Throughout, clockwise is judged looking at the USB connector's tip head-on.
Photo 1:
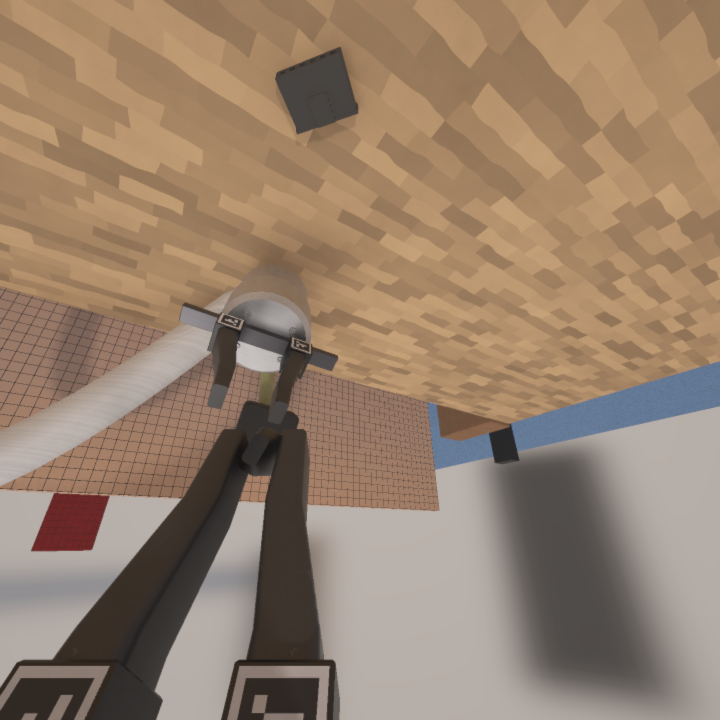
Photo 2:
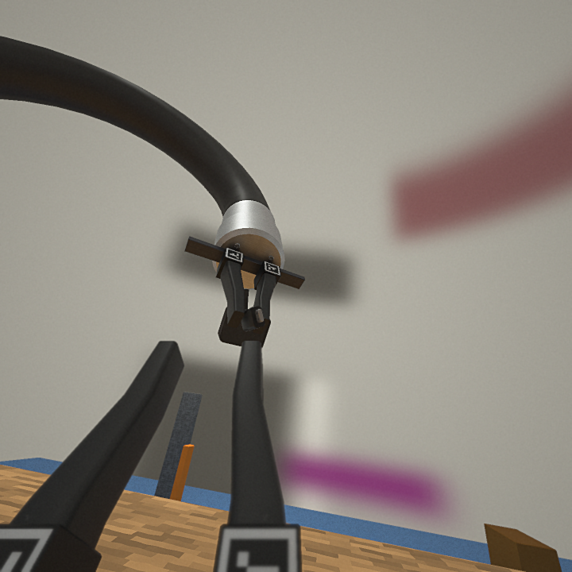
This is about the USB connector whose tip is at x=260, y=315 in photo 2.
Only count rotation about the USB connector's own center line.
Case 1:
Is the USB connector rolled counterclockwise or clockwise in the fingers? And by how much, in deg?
Counterclockwise, 27 degrees
